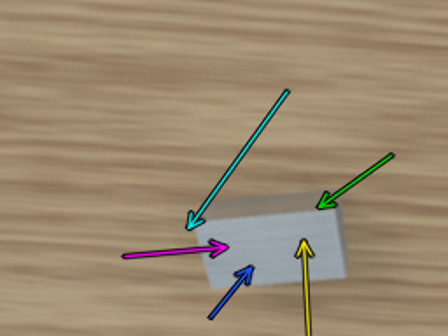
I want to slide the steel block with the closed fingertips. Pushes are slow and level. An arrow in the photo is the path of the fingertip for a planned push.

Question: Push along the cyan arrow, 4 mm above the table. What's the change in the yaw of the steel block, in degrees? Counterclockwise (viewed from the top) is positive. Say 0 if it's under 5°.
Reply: 26
